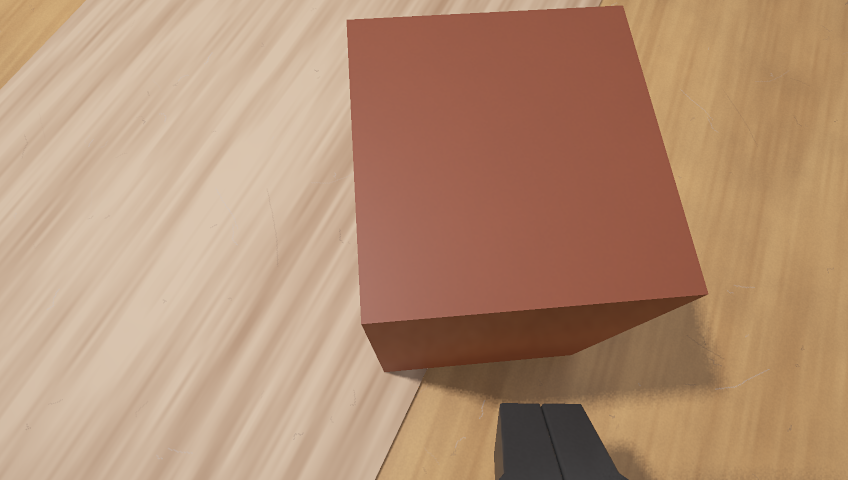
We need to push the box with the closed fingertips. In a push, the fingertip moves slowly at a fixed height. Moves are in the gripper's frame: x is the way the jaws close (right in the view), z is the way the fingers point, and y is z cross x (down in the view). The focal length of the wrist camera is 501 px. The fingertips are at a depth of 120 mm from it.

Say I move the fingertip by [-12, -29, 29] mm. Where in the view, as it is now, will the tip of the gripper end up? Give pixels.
[480, 266]

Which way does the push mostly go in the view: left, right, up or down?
up

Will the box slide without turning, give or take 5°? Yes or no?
No
